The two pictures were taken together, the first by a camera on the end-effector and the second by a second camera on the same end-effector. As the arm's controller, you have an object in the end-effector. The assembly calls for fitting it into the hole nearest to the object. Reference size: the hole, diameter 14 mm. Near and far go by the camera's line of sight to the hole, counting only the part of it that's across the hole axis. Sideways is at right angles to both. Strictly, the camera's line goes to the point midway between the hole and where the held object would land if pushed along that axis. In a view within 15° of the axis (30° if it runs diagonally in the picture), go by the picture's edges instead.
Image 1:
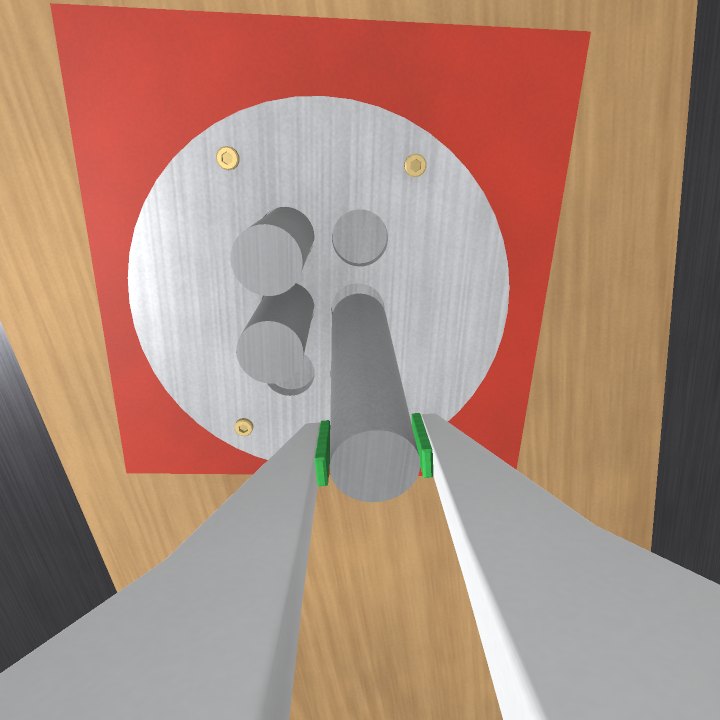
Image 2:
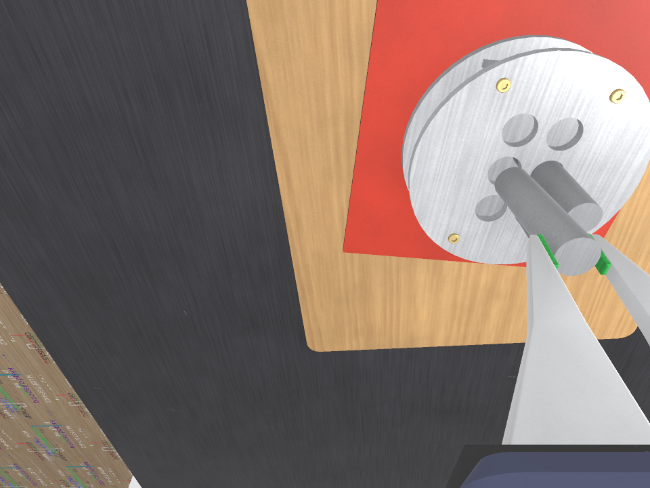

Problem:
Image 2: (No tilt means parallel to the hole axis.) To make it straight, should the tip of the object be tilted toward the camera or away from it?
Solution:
The tip should be tilted 5° toward the camera.

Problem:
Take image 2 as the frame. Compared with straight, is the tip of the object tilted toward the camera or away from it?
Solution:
The tip is tilted 5° away from the camera.
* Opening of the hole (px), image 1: x=357, y=309
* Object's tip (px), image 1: x=359, y=319
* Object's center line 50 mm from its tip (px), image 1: x=372, y=440
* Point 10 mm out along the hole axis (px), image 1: x=358, y=320
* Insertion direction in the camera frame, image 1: [-0.04, -0.37, 0.93]
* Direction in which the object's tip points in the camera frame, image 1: [-0.05, -0.46, 0.89]
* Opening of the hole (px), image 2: x=504, y=171
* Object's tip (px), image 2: x=511, y=182
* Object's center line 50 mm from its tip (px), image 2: x=566, y=245
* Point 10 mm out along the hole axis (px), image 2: x=512, y=183
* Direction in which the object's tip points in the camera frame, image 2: [0.03, -0.51, 0.86]
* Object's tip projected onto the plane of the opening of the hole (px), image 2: x=504, y=172
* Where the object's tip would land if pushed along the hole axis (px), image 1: x=358, y=309
